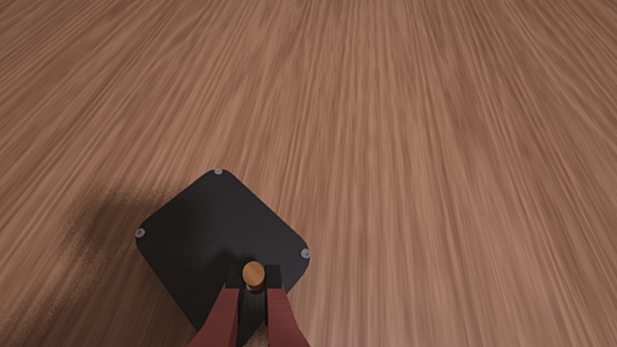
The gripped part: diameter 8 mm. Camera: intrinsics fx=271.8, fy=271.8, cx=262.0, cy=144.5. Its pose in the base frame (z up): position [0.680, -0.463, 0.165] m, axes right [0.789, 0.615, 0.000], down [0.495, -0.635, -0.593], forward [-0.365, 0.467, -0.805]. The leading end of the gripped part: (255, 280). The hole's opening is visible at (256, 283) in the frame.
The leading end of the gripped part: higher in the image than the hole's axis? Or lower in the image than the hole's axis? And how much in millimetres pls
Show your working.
Tip at (255, 280), hole at (256, 283)
Gap along the axis ≈ 16.1 mm
Pushed straight in, it lands at (256, 286)
Its miss has a component of 3.3 px down in the image
Scale that way ≈ 2.18 px/mm
Offset = 3.3 / 2.18 = 1.5 mm
So: lower, 1.5 mm
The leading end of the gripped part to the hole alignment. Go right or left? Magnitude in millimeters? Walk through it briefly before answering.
Tip at (255, 280), hole at (256, 283)
Gap along the axis ≈ 16.1 mm
Pushed straight in, it lands at (256, 286)
Its miss has a component of 0.0 px left
Scale that way ≈ 1.96 px/mm
Offset = 0.0 / 1.96 = 0.0 mm
So: 0.0 mm
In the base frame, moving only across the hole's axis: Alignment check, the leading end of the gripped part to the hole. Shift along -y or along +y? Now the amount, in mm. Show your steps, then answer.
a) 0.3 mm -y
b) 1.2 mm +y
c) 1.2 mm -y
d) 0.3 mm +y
Move right ≈ 0.0 mm, along [0.79, 0.62, 0.00]
Move down in the image ≈ -1.5 mm, along [0.62, -0.79, 0.00]
y: 0.0 × 0.62 + -1.5 × -0.79 = 1.2 mm
So: b
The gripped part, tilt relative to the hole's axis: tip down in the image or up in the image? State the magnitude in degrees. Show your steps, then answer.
Tip at (255, 280)
30 mm back along its center line: (253, 273)
If it were straight, that would be at (254, 264)
The difference has a component of 8.4 px down in the image
At about 2.92 px/mm, that's 8.4 / 2.92 = 2.9 mm
Its top leans asin(2.9 / 30) = 6° that way, so its tip points up in the image
So: up, 6°
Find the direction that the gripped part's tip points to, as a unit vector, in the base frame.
[-0.06, 0.08, -1.00]
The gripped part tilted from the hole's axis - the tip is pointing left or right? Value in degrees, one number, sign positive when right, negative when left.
0
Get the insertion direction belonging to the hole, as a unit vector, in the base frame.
[0.00, 0.00, -1.00]
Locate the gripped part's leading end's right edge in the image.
(264, 280)
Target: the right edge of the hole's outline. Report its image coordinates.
(266, 283)
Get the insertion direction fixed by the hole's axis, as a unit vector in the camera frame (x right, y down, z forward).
[0.00, 0.59, 0.81]
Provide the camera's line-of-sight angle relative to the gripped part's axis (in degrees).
5°
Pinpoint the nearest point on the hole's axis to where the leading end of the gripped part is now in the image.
(255, 276)
